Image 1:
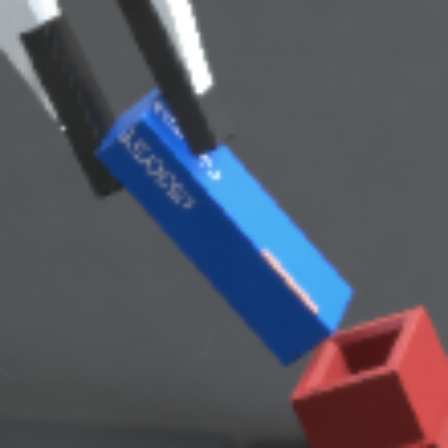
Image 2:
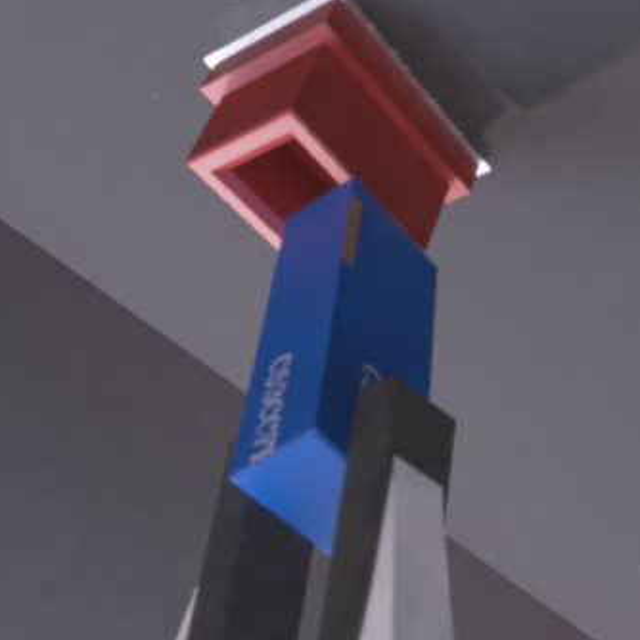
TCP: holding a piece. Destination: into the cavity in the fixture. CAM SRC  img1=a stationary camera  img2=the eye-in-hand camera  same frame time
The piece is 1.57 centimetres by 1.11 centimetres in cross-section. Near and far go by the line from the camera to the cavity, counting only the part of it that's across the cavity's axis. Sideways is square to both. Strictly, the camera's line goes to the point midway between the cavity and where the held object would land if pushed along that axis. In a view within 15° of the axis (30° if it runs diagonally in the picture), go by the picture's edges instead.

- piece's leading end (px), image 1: (320, 330)
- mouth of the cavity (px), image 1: (356, 351)
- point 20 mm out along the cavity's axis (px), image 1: (310, 247)
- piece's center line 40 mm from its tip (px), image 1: (165, 156)
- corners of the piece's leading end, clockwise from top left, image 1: (306, 326), (353, 292), (334, 334), (286, 368)
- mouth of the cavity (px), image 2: (307, 210)
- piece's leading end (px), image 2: (364, 242)
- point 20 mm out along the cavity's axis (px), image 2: (256, 320)
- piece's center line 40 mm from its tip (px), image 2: (336, 445)
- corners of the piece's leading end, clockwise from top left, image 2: (286, 217), (354, 173), (437, 266), (372, 305)
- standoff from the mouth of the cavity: 3.6 mm
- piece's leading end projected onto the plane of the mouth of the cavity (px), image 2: (371, 223)
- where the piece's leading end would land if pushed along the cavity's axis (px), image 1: (328, 348)
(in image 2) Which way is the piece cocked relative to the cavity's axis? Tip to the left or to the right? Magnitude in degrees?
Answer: left, 7 deg
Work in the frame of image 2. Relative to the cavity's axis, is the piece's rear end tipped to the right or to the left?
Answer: right
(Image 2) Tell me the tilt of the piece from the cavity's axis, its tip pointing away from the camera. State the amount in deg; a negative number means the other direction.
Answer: 16
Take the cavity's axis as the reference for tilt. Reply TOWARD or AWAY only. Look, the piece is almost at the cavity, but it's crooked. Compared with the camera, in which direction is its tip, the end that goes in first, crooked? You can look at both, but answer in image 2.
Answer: AWAY
